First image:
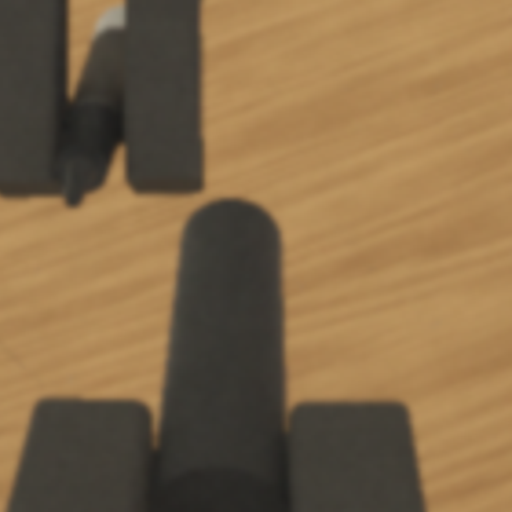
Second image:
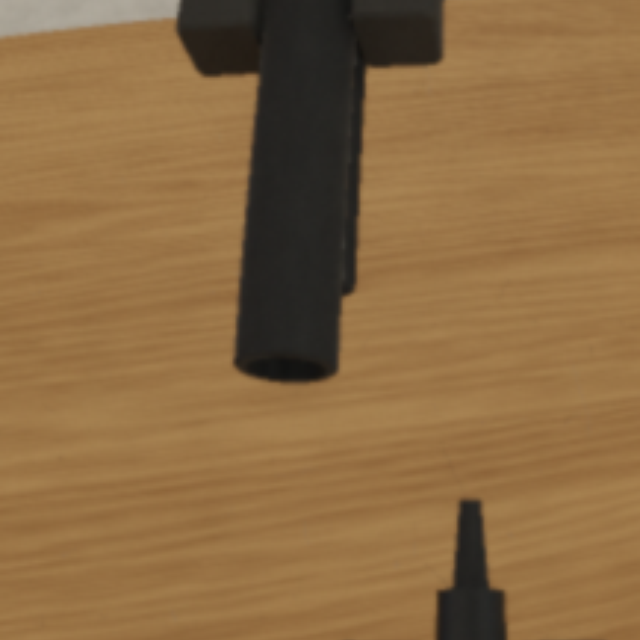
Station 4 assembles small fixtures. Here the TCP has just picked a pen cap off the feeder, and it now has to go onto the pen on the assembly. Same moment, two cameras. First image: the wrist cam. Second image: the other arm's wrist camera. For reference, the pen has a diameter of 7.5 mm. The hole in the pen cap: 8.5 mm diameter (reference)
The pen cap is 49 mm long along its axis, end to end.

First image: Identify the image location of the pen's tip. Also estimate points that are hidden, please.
x=72, y=200

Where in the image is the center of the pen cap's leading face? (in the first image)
x=231, y=242

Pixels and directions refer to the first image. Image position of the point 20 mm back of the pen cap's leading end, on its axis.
x=226, y=335

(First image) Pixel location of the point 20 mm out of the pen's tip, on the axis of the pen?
x=48, y=280

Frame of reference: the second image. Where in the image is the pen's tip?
x=470, y=500

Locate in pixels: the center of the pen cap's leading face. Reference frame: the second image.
x=286, y=369

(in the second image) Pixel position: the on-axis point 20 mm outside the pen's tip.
x=470, y=309

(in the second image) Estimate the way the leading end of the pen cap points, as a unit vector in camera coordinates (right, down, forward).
[0.01, 0.94, -0.35]

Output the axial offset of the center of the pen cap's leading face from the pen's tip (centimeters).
1.3 cm

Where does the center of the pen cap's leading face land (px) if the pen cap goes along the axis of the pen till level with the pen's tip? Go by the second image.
x=280, y=498

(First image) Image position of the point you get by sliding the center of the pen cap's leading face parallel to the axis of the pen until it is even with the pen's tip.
x=233, y=191

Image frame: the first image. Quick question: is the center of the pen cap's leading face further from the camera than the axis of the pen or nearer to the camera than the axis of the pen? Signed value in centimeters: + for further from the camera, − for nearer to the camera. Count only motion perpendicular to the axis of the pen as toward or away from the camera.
-0.5

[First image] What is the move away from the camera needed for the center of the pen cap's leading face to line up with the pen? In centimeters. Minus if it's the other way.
0.5
